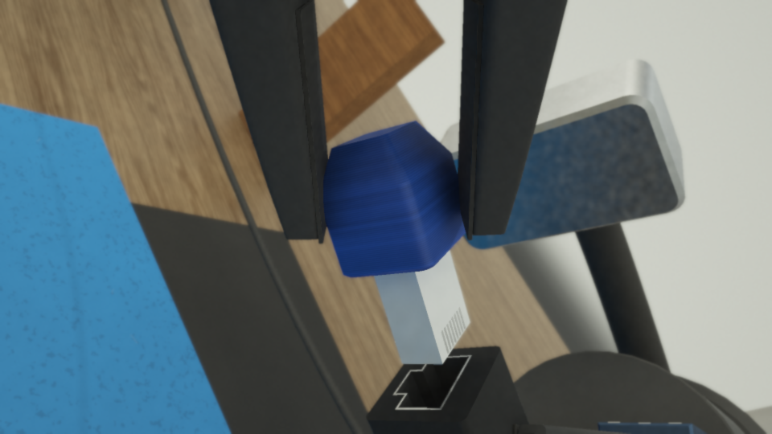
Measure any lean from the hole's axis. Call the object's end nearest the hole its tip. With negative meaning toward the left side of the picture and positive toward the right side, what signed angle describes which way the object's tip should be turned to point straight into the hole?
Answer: +5°
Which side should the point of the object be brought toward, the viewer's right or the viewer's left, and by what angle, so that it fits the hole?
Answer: The viewer's right, 5°
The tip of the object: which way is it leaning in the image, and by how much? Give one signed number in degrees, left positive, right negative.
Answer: 5°
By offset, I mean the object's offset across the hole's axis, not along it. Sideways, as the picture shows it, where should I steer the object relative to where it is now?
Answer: Further left
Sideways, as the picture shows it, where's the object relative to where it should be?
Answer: Too far right
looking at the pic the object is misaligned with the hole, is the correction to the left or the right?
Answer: to the left
